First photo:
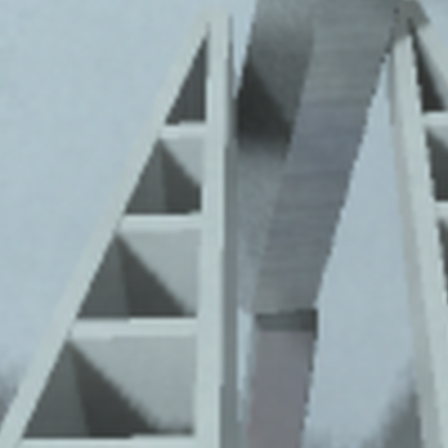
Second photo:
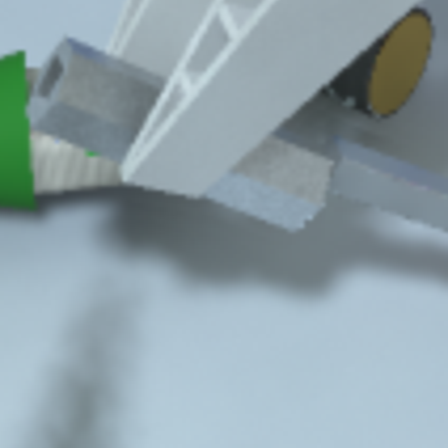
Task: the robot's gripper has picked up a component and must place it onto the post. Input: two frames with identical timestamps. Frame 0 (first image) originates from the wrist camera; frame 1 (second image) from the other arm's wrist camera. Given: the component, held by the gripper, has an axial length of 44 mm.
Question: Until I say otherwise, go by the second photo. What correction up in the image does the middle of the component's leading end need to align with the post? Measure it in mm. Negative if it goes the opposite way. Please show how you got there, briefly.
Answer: Leading end at [308, 188], post at [326, 161]
Gap along the axis ≈ 1.2 mm
Pushed straight on, it lands at [315, 190]
Its miss has a component of 30.7 px down in the image
Scale that way ≈ 6.62 px/mm
Offset = 30.7 / 6.62 = 4.6 mm
Answer: 4.6

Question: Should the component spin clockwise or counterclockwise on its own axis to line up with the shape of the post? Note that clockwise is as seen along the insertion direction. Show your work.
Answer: Across its leading end, its midline runs from [290, 222] to [327, 153]
Matched to the post, that would run from [287, 217] to [330, 157]
So it's rolled about 13° counterclockwise
Answer: Clockwise

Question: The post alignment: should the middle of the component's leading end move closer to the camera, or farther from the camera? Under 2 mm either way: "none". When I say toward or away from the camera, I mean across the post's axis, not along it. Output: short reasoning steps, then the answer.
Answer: The second photo: leading end at [308, 188], post at [326, 161]
The first photo: leading end at [264, 269], post at [286, 307]
Let g be the gap along the axis, d the offset away from the second photo's camera, and s the offset downward in the second photo
s ≈ 4.6 mm
In the second photo it looks 1.1 mm out along the axis: 0.85 g + 0.52 d - 0.01 s = 1.1
In the first photo it looks -2.7 mm across the axis (right is positive): 0.78 d - 0.62 s = -2.7
Solving: g = 1.2 mm, d = 0.2 mm
Answer: none

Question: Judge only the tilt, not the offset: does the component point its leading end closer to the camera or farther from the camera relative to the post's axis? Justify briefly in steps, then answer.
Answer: Leading end at [308, 188]
30 mm back along its center line: [137, 117]
If it were straight, that would be at [139, 129]
The difference has a component of 6.5 px farther from the camera
At about 2.85 px/mm, that's 6.5 / 2.85 = 2.3 mm
Its tail end leans asin(2.3 / 30) = 4° that way, so its leading end points closer to the camera
Answer: Closer

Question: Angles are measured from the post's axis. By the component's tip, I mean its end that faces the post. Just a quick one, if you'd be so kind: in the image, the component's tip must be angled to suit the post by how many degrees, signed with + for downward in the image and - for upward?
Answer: -3°
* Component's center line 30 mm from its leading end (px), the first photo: [317, 53]
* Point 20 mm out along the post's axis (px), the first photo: [303, 169]
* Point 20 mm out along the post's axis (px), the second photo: [216, 122]
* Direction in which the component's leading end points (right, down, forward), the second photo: [0.82, 0.41, 0.40]
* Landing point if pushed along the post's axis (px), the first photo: [263, 277]

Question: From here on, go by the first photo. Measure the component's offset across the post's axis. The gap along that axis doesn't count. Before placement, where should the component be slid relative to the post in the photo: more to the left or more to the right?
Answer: It should be slid more to the right.

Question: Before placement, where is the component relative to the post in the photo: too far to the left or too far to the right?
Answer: It's too far to the left.
